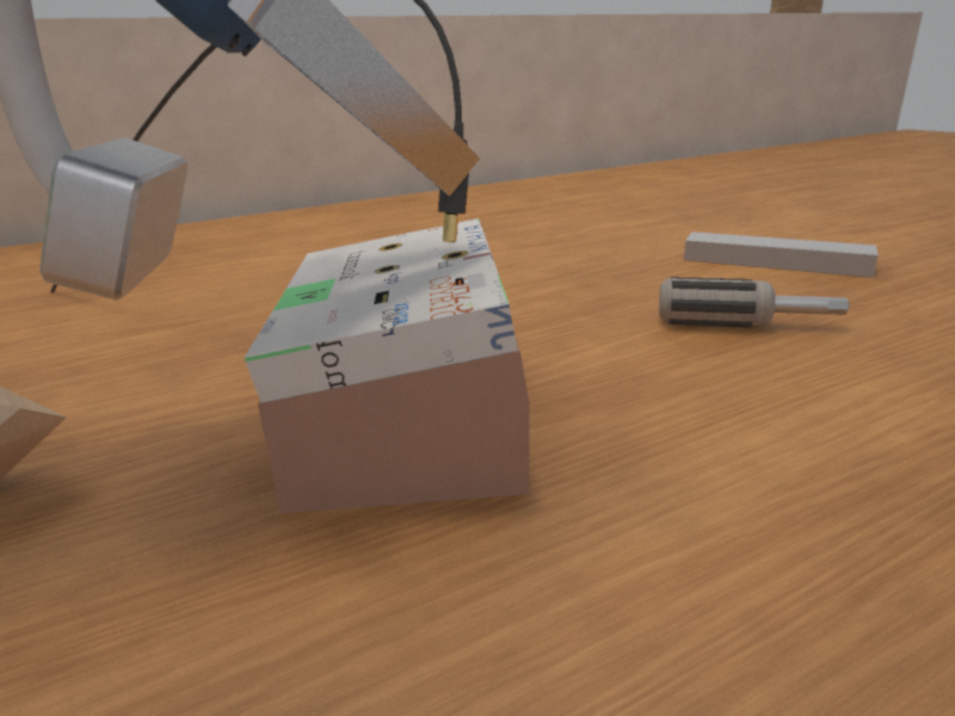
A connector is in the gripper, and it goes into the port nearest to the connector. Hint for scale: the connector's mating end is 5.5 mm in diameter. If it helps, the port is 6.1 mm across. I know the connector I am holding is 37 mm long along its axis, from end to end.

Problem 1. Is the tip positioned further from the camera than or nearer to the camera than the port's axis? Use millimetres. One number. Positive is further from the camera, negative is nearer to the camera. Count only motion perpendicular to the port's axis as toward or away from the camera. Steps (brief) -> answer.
Tip at (449, 242), port at (455, 255)
Gap along the axis ≈ 6.4 mm
Pushed straight in, it lands at (452, 258)
Its miss has a component of 3.0 px nearer to the camera
Scale that way ≈ 0.72 px/mm
Offset = 3.0 / 0.72 = 4.2 mm
So: -4.2

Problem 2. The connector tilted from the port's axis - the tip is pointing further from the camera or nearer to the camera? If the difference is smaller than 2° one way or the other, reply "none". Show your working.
If it were straight, the connector would be seen about 76° from end-on
It's seen about 90° from end-on
Its rear end leans 90 - 76 = 14° further from the camera, so its tip points nearer to the camera
So: nearer

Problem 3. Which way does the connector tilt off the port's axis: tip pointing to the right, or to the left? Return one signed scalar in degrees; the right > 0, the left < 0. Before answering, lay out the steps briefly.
Tip at (449, 242)
10 mm back along its center line: (451, 215)
If it were straight, that would be at (443, 216)
The difference has a component of 7.8 px to the right
At about 2.68 px/mm, that's 7.8 / 2.68 = 2.9 mm
Its rear end leans asin(2.9 / 10) = 17° that way, so its tip points to the left
So: -17

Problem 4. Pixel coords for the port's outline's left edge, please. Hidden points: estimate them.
(447, 256)

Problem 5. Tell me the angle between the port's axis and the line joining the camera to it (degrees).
74°

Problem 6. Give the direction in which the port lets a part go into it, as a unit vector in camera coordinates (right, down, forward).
[0.18, 0.89, 0.42]

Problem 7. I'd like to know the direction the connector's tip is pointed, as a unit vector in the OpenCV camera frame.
[-0.09, 0.98, 0.18]

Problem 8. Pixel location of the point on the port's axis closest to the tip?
(451, 239)

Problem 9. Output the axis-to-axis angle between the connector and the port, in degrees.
22°
